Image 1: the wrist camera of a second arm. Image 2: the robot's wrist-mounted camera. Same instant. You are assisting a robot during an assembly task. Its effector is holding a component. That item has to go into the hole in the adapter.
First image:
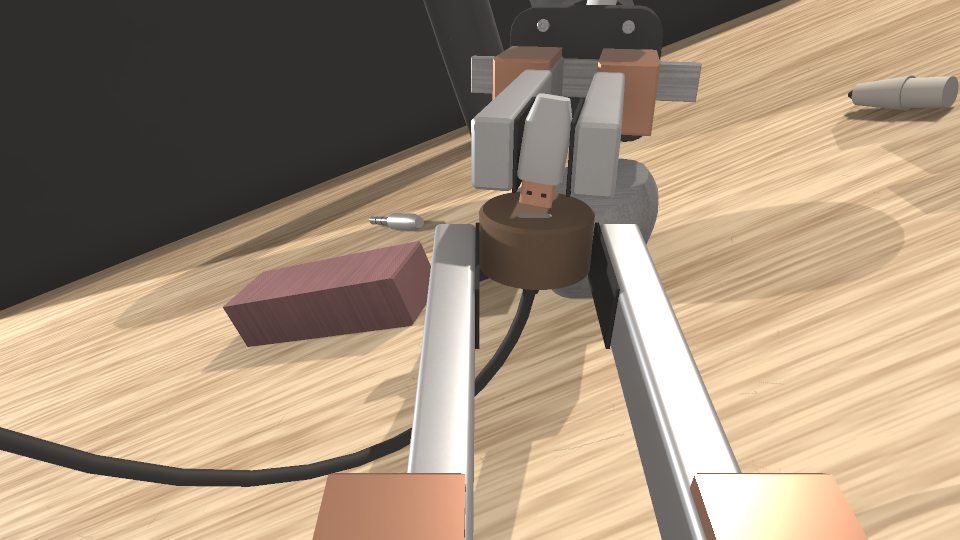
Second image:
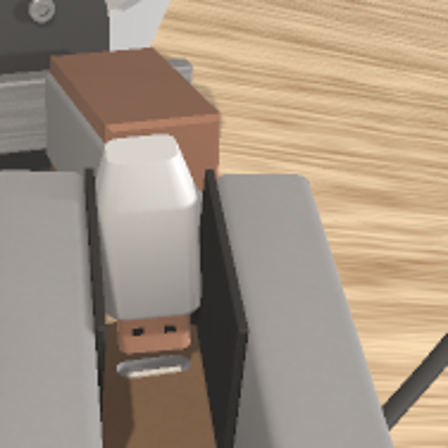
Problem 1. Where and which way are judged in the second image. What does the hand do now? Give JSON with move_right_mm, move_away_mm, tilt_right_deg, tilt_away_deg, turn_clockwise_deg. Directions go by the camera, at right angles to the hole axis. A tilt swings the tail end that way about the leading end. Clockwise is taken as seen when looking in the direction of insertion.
{"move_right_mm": 0.1, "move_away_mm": -0.1, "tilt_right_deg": 7, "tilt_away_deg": 2, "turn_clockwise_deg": -12}
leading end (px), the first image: (534, 205)
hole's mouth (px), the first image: (534, 215)
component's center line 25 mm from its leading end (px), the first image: (552, 105)
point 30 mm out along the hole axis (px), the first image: (539, 95)
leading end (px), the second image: (154, 346)
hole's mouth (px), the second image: (153, 366)
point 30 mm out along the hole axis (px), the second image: (172, 144)
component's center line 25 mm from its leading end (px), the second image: (142, 164)
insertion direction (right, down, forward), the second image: [-0.01, 0.83, 0.56]
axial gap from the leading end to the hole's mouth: 2.9 mm
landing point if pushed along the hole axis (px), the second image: (152, 365)
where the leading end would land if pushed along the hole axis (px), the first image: (534, 215)
